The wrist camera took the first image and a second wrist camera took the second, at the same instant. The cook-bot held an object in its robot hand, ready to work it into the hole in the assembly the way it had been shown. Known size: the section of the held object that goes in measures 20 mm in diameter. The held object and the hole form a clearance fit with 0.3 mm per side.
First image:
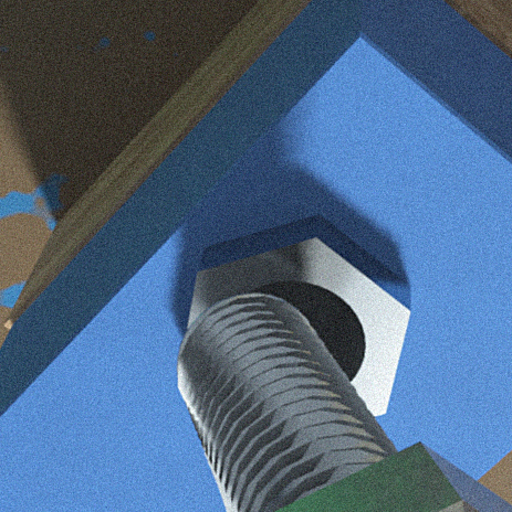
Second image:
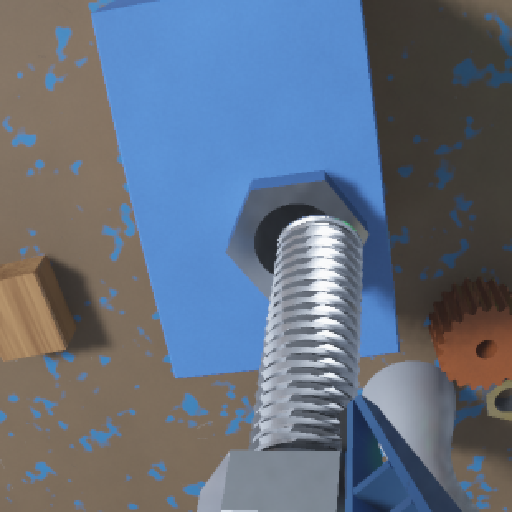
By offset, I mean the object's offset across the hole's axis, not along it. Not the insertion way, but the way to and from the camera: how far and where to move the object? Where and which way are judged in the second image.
3 mm farther from the camera
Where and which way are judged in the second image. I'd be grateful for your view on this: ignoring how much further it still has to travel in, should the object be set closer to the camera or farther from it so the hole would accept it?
farther
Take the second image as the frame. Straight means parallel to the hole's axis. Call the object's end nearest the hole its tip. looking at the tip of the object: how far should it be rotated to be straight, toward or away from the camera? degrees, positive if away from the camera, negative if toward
+20°
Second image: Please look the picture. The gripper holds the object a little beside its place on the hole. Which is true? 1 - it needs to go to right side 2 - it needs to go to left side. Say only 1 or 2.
2
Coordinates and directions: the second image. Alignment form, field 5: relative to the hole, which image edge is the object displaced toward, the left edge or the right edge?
Right edge
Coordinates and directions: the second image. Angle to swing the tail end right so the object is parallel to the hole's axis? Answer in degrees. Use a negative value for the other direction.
6
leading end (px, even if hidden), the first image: (246, 358)
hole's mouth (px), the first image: (293, 344)
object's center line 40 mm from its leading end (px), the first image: (321, 500)
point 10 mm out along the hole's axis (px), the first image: (287, 384)
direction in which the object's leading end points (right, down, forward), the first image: [-0.32, -0.21, 0.93]
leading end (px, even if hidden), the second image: (320, 244)
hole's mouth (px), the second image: (297, 243)
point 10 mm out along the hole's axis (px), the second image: (297, 261)
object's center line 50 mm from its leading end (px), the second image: (303, 431)
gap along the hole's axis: 7 mm
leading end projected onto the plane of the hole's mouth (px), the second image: (319, 231)
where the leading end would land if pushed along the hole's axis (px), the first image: (251, 330)
